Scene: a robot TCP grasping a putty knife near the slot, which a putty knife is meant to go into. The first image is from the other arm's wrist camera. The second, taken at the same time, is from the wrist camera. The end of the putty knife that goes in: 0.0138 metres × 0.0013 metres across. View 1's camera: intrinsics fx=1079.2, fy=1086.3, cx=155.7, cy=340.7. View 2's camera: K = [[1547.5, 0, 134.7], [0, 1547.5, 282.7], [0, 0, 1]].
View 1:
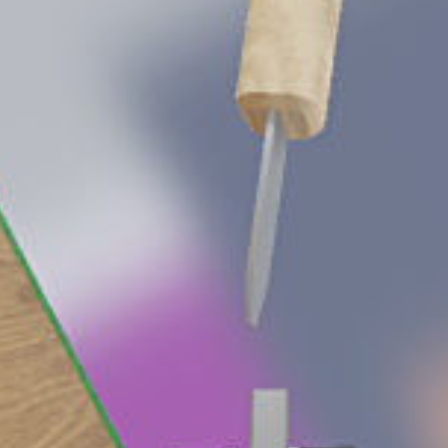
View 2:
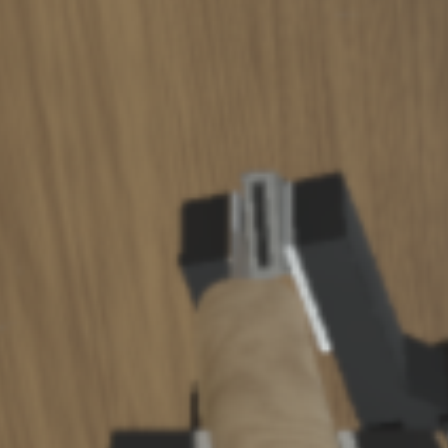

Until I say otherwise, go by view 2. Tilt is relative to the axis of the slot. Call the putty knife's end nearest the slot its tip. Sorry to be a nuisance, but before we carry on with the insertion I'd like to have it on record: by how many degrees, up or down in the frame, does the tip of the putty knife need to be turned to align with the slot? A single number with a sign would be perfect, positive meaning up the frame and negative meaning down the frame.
-20°
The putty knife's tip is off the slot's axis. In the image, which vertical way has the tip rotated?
Up
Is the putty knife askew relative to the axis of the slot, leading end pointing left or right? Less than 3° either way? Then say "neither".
left
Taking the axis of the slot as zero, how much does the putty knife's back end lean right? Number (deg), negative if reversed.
9
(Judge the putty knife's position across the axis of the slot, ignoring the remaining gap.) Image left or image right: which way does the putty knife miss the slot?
Image left
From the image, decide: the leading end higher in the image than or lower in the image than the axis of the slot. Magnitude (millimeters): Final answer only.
5.3 mm lower
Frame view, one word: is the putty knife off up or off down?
down
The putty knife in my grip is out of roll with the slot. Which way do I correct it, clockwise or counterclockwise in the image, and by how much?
Counterclockwise, by 6°.
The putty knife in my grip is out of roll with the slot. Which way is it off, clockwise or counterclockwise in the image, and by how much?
Clockwise, by 6°.
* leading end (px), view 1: [250, 324]
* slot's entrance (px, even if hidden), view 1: [271, 412]
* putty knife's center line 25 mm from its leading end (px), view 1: [270, 185]
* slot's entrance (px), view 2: [261, 224]
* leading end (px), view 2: [233, 254]
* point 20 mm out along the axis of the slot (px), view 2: [251, 221]
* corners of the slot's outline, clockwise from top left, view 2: [250, 181], [265, 179], [272, 267], [257, 268]
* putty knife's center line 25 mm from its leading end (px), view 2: [242, 309]
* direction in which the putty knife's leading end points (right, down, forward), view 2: [0.00, -0.35, 0.94]
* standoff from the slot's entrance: 14.3 mm
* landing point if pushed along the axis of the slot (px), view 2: [241, 254]
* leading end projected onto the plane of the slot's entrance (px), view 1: [247, 399]
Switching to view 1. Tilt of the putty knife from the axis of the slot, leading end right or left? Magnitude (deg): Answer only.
6° left
